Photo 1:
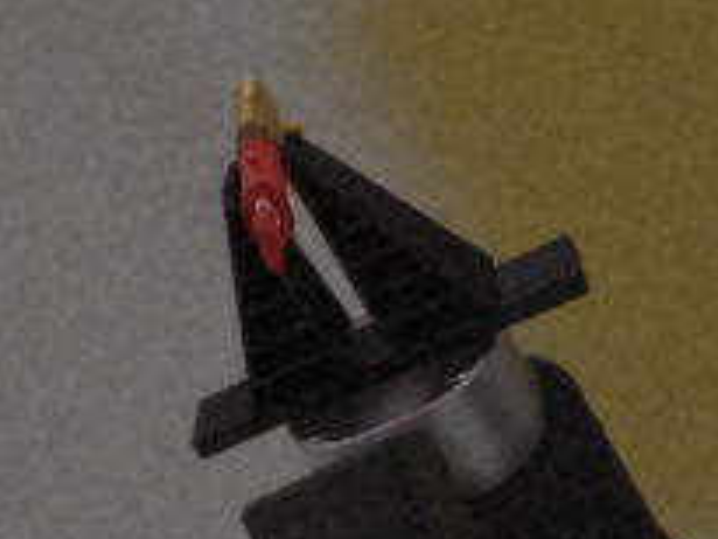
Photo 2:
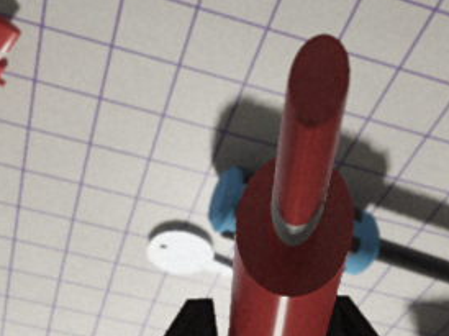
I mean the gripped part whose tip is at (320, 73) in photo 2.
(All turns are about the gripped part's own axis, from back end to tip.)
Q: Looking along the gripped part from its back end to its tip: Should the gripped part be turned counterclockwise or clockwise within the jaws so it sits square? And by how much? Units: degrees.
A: clockwise, 12.6°
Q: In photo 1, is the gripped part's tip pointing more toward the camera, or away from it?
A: toward
